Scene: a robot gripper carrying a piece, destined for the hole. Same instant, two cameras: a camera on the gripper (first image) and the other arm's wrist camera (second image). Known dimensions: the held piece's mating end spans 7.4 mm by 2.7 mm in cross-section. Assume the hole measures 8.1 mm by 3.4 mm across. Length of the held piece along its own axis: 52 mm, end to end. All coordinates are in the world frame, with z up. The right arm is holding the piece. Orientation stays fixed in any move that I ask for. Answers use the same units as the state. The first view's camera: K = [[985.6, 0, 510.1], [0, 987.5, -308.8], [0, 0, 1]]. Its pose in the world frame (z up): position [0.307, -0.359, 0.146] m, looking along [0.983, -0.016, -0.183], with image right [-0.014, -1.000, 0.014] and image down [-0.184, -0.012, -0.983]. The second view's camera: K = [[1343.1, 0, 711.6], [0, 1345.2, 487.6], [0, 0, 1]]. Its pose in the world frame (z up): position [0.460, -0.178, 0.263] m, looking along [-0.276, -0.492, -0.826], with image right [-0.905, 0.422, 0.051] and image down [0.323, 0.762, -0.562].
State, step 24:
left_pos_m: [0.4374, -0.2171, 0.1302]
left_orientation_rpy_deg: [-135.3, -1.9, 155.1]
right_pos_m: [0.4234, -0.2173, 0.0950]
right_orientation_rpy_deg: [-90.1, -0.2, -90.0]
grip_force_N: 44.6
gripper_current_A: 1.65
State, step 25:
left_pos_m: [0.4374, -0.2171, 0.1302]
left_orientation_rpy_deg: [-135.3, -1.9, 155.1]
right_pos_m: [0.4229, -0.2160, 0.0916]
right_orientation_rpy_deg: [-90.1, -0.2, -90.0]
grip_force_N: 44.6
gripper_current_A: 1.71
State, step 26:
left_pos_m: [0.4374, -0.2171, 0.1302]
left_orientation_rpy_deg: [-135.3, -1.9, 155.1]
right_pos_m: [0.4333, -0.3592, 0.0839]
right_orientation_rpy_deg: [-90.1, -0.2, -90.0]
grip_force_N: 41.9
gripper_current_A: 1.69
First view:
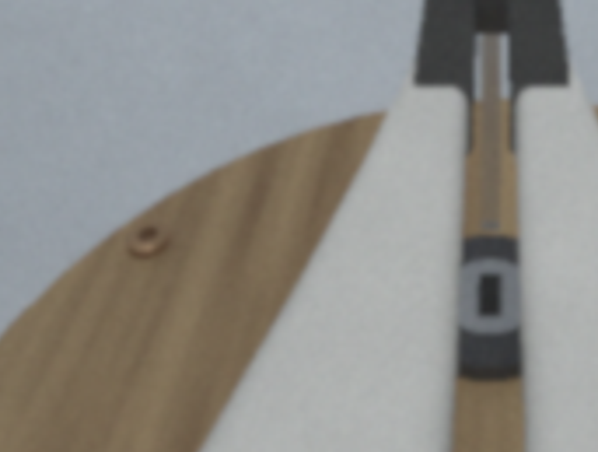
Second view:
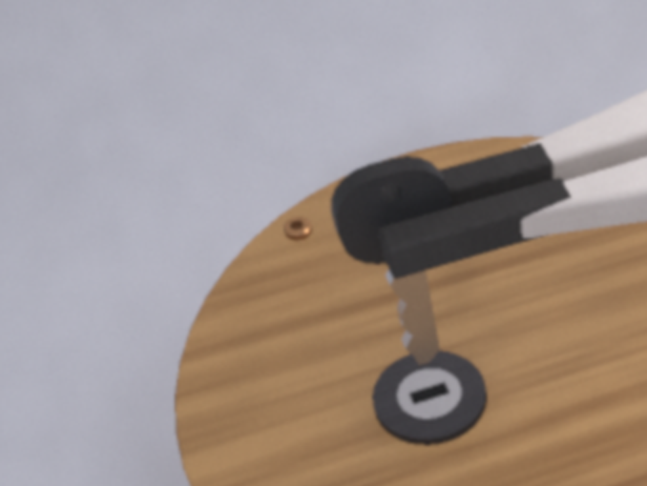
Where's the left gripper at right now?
[0.4374, -0.2171, 0.1302]
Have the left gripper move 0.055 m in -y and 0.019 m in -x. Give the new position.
[0.4184, -0.2721, 0.1302]
